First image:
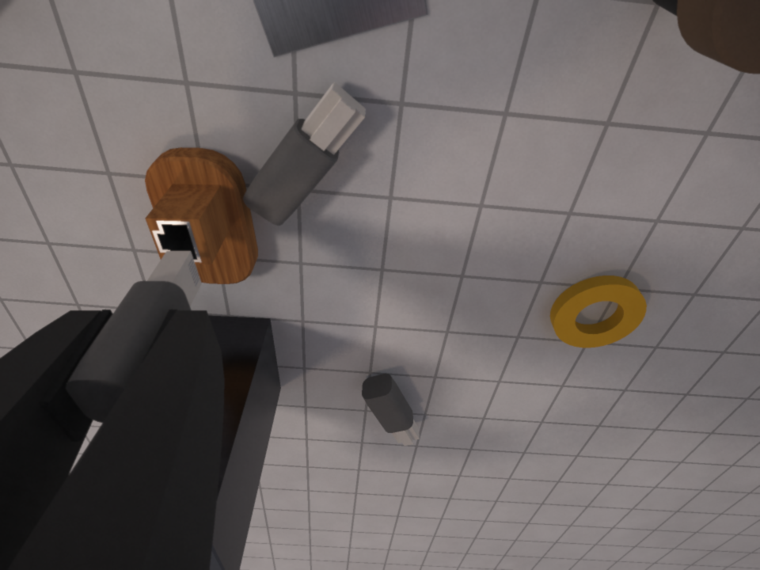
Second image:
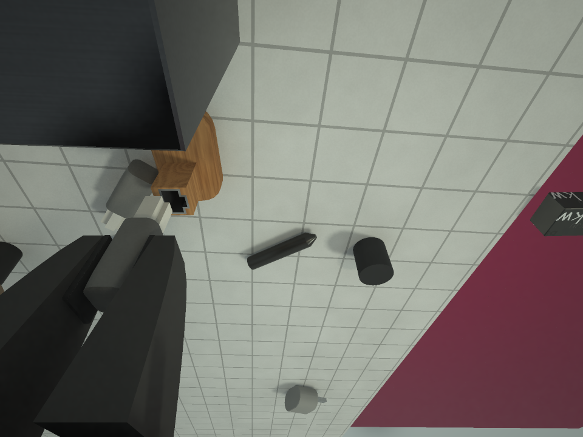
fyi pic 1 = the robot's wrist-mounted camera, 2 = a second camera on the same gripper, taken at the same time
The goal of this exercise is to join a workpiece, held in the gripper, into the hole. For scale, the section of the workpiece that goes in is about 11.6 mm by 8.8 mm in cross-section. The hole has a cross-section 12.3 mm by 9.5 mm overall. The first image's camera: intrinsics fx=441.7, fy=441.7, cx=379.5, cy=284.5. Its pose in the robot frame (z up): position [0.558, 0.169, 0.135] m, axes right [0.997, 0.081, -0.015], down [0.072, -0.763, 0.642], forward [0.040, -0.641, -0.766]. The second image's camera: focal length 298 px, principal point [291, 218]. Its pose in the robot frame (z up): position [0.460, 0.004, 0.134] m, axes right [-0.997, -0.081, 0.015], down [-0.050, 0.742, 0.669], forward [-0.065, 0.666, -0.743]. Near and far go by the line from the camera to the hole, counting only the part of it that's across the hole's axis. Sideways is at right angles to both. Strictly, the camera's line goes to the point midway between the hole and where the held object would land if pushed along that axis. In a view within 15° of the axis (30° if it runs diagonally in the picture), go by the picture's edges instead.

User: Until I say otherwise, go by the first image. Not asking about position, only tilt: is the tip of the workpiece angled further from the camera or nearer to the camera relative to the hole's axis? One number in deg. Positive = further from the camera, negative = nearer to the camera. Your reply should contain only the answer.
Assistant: 0
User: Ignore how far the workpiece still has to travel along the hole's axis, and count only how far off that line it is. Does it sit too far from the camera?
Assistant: Yes.
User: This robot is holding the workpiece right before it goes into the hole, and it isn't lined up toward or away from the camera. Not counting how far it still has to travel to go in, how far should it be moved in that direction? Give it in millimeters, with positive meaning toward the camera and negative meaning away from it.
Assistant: +1 mm
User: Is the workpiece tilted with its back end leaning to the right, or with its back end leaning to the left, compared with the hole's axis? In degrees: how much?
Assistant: 0°
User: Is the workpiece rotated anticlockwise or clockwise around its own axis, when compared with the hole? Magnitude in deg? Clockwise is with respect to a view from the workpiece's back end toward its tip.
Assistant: Anticlockwise, 1°
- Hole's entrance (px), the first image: [179, 242]
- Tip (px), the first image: [185, 267]
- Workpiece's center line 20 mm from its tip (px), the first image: [156, 316]
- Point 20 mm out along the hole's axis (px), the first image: [151, 286]
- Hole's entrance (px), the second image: [172, 201]
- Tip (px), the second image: [158, 206]
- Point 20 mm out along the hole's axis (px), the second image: [158, 233]
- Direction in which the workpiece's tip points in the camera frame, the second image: [-0.02, -0.67, 0.74]
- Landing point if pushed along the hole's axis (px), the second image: [163, 195]
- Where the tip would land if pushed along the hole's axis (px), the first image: [193, 251]
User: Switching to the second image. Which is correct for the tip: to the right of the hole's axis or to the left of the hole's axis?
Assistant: Left
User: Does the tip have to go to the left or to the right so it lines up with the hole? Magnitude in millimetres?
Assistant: Right, 5 mm
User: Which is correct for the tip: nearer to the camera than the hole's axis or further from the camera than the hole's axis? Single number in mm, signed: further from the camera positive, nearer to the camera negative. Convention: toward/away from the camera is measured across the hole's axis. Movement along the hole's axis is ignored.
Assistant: -1
